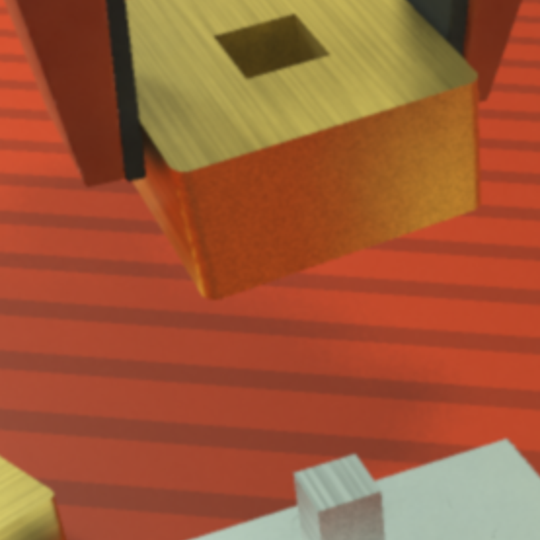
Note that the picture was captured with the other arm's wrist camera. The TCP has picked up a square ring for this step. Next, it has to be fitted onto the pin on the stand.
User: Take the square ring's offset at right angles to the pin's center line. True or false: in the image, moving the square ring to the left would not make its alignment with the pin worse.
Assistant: False
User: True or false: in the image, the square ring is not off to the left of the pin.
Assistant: False
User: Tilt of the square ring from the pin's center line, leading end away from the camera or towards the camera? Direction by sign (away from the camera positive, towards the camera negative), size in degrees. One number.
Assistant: 11
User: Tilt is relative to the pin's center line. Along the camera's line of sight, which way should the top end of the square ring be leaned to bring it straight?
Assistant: Away from the camera
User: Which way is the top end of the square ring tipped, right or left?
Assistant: It's tipped left.
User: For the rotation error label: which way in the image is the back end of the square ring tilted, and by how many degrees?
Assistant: Left, 2°
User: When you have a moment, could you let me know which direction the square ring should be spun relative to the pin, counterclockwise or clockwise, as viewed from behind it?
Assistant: Clockwise
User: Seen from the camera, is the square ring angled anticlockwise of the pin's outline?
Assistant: Yes
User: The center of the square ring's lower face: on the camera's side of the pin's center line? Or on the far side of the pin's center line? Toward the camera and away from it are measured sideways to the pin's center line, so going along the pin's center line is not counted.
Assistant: Far side
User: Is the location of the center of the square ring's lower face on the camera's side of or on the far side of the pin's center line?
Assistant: Far side
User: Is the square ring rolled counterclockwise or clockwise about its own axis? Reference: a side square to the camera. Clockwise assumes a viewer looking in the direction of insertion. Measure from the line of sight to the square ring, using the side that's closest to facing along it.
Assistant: Counterclockwise
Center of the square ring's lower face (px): (292, 173)
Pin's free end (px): (337, 482)
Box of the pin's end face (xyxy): [293, 454, 381, 511]
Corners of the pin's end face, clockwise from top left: (293, 473), (355, 454), (381, 491), (317, 511)
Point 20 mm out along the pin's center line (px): (324, 363)
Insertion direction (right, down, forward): [-0.02, 0.79, 0.61]
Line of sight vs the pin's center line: 51°
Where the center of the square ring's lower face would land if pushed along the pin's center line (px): (324, 462)
